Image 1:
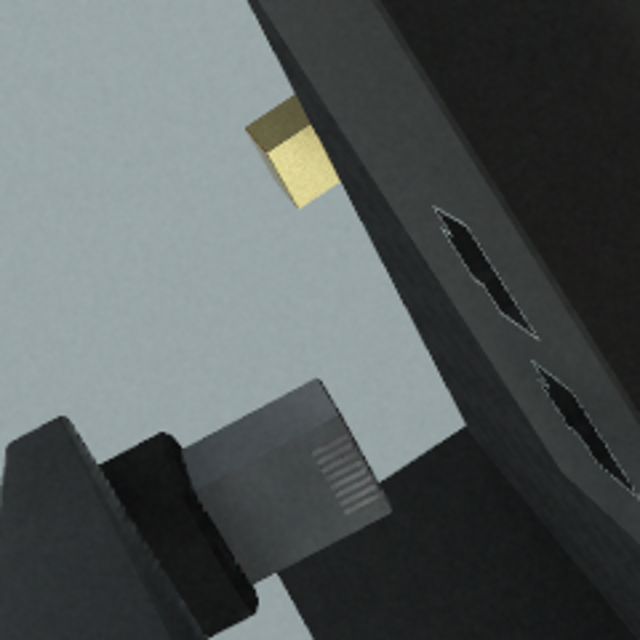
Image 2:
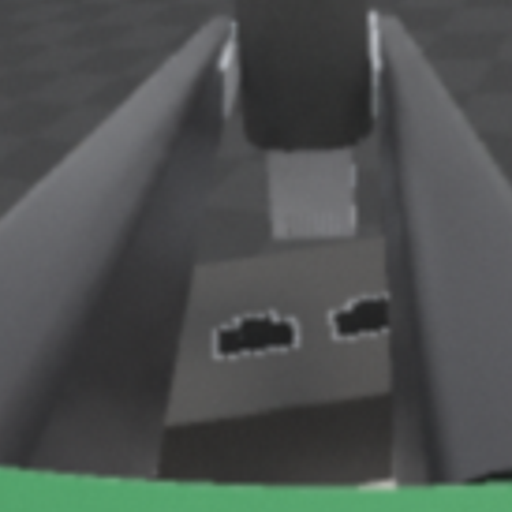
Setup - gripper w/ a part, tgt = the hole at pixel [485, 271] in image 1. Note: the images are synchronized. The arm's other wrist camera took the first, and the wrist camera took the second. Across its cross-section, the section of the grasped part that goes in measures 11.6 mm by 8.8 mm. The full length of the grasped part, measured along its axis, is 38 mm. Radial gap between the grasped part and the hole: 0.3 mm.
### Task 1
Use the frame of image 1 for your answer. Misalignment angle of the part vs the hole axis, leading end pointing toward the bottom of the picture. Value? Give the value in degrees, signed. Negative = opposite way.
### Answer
5

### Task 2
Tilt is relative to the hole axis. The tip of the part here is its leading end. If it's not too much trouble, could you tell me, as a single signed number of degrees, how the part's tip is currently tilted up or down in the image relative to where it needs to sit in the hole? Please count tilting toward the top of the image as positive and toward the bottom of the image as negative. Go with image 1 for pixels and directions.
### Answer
-5°

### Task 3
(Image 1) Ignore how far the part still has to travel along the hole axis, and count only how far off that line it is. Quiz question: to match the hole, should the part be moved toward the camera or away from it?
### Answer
Toward it

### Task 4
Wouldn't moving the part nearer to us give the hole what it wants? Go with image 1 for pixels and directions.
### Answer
Yes

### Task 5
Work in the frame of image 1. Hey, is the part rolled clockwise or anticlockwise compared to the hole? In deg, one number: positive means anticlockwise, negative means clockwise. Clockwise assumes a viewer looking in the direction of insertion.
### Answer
-8

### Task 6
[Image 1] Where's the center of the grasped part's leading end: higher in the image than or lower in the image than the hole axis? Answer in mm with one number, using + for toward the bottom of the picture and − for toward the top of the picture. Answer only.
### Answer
6.2

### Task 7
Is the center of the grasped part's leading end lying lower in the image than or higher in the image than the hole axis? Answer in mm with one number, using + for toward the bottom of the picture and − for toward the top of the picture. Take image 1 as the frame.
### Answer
6.2
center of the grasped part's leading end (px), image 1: [356, 442]
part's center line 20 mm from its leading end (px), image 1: [166, 542]
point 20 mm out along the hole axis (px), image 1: [303, 391]
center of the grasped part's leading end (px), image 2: [314, 227]
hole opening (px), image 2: [372, 319]
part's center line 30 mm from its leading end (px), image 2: [302, 30]
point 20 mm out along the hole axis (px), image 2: [358, 210]
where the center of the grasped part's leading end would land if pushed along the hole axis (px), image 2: [330, 328]
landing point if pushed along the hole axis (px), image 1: [524, 331]
